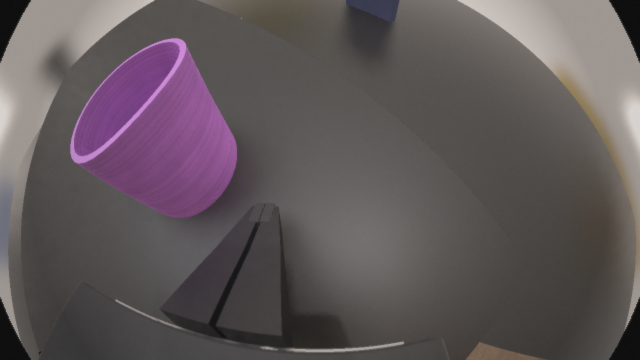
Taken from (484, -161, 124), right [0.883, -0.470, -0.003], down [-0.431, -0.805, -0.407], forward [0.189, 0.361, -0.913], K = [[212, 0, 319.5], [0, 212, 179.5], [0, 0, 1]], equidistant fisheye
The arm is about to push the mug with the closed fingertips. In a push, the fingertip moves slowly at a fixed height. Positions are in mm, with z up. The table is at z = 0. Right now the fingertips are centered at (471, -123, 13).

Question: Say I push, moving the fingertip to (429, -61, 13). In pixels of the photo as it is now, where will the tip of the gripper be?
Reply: (184, 162)

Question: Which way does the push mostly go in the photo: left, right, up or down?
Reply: left

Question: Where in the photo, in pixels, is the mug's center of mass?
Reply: (160, 136)

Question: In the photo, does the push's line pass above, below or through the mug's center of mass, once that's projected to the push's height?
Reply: Through it

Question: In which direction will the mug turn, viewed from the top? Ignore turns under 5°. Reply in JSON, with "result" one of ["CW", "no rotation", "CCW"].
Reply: {"result": "no rotation"}

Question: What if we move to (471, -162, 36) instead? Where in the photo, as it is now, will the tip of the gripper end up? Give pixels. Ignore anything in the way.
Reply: (294, 285)

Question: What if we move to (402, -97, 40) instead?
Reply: (135, 212)
